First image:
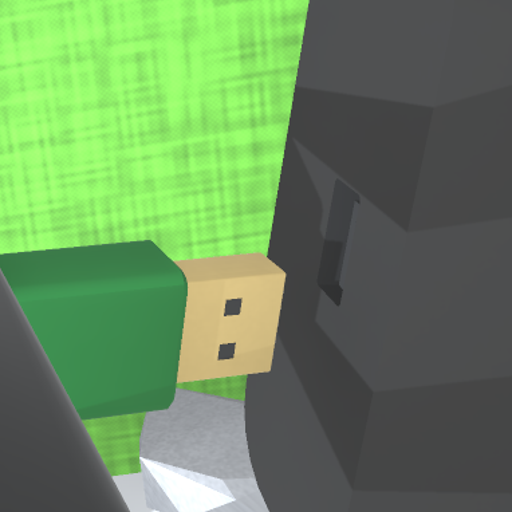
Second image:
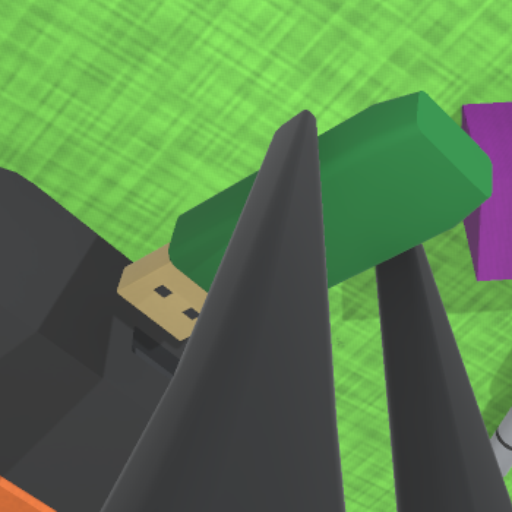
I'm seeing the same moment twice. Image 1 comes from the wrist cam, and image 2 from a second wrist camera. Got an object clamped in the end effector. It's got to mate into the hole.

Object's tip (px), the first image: (266, 311)
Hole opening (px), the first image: (337, 242)
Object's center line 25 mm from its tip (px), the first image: (43, 336)
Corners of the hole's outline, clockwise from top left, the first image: (336, 176), (361, 196), (339, 308), (316, 283)
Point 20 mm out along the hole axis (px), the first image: (142, 235)
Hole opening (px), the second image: (164, 361)
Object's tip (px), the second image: (151, 304)
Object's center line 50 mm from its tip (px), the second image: (449, 147)
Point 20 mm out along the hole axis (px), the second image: (274, 289)
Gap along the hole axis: 5.8 mm
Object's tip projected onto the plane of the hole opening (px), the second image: (120, 326)
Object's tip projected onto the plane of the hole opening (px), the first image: (321, 313)

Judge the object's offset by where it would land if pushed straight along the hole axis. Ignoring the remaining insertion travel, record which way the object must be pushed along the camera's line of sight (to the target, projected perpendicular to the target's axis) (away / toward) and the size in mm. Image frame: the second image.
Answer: Away, 4.5 mm

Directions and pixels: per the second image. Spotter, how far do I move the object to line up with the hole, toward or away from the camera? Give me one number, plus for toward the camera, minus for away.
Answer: -4.5 mm

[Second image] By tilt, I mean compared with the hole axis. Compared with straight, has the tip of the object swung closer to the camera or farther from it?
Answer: farther

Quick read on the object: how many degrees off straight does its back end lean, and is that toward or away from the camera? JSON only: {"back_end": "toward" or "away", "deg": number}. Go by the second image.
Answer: {"back_end": "toward", "deg": 11}

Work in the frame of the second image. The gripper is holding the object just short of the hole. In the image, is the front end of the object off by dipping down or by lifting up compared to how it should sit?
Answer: up

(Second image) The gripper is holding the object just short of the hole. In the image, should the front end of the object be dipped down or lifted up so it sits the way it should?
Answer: down

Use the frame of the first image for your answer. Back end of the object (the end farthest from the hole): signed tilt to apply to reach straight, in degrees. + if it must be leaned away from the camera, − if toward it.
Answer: 10°

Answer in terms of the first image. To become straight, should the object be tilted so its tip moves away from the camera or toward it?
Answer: It should be tilted so its tip moves toward the camera.

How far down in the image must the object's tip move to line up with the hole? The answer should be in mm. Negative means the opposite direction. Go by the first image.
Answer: -7.3

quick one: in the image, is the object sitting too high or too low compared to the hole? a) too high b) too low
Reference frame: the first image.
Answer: b
